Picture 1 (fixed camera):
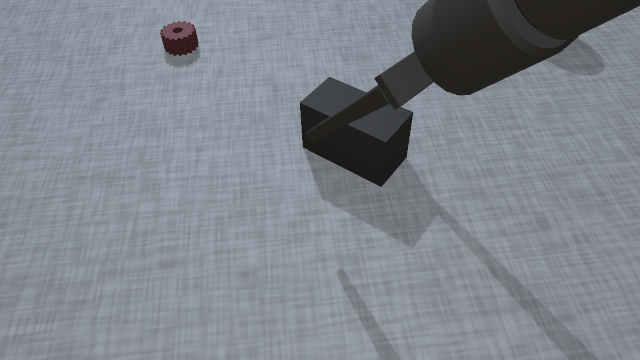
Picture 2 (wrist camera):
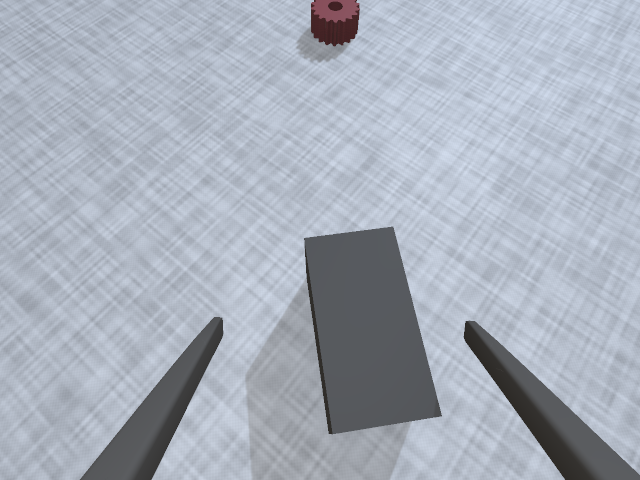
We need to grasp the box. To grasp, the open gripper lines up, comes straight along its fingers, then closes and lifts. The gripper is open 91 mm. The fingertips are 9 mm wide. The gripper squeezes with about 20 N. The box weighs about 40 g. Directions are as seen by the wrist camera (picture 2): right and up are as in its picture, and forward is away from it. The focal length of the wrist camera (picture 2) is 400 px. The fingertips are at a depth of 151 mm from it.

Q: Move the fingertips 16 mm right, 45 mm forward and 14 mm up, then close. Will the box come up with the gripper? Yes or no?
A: Yes

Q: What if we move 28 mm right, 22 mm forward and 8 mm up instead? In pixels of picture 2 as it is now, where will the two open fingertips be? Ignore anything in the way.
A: [299, 296] and [510, 299]

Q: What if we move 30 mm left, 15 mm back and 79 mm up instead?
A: [122, 103] and [390, 108]
